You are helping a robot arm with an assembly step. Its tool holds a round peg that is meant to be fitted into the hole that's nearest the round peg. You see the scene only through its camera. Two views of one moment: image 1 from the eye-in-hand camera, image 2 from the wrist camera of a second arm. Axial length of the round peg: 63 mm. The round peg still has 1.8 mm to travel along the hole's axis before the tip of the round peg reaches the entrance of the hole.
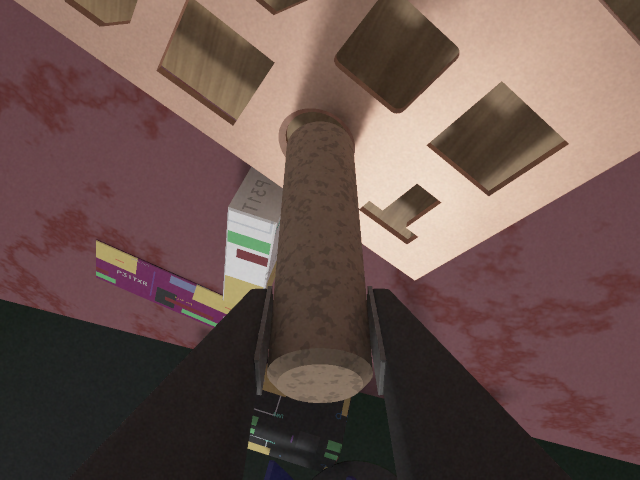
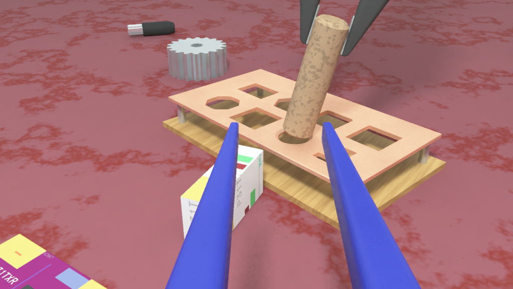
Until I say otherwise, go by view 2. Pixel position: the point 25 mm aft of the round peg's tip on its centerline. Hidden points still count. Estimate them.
[310, 91]

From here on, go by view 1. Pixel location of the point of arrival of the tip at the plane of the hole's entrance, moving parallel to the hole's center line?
[321, 143]

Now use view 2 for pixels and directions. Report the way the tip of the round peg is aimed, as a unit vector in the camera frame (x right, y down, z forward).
[-0.24, 0.83, 0.51]

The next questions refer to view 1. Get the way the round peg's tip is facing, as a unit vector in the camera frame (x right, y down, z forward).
[0.00, -0.73, 0.68]

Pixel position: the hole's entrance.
[316, 144]

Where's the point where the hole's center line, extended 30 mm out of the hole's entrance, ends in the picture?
[281, 223]

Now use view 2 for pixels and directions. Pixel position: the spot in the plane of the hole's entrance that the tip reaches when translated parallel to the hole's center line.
[296, 135]

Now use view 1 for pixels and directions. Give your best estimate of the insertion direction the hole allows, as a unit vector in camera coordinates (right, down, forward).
[0.24, -0.70, 0.67]

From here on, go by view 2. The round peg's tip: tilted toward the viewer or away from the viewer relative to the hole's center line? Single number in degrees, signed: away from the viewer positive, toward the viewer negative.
2.5

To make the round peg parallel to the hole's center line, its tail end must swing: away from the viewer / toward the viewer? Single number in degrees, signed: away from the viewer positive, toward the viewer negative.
2.5

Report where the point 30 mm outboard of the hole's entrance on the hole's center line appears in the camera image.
[295, 83]

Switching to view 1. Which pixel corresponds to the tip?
[319, 146]

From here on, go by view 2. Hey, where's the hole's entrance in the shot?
[293, 135]

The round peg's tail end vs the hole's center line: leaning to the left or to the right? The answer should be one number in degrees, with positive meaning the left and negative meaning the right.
-13.8

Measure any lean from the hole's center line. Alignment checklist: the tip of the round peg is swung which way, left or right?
left

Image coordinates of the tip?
[296, 132]

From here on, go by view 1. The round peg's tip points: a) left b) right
a

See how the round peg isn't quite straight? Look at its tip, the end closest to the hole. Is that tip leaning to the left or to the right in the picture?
Left

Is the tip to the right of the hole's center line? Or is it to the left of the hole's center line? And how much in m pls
Right, 0.001 m

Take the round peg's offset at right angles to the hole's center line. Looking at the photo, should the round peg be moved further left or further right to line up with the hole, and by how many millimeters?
Further left, 1 mm
